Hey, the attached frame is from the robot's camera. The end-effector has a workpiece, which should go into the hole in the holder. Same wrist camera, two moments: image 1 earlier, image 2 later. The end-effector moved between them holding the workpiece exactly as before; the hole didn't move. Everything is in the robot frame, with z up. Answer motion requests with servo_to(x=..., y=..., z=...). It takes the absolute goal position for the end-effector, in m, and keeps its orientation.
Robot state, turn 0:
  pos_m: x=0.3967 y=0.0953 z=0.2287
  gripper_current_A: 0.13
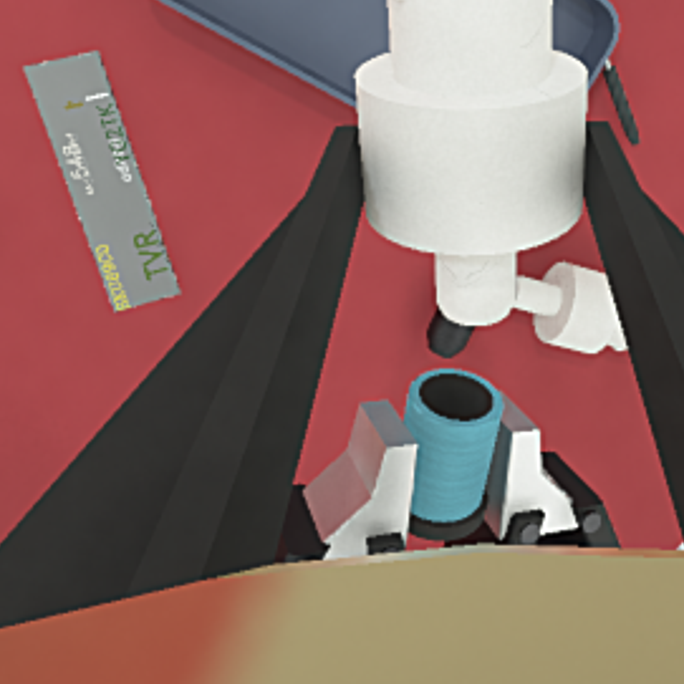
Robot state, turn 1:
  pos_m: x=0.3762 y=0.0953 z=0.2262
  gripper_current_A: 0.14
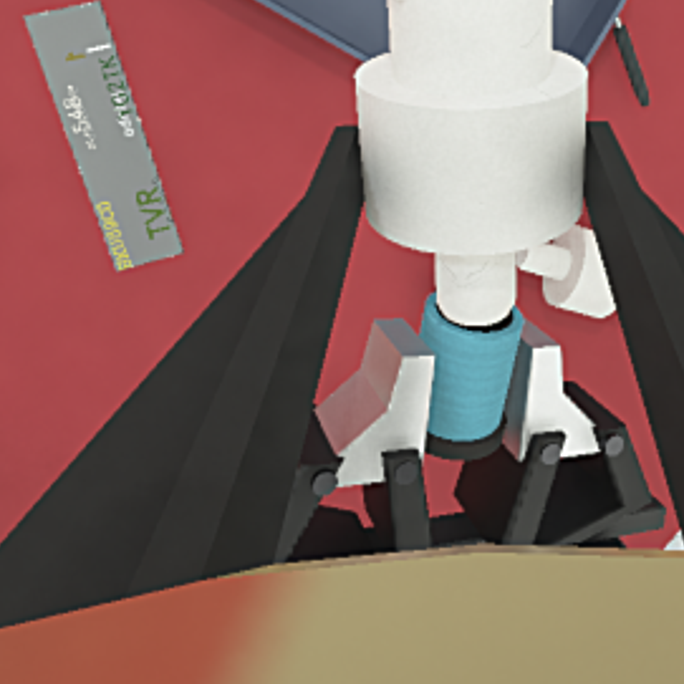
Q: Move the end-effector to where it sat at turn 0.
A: servo_to(x=0.3967, y=0.0953, z=0.2287)
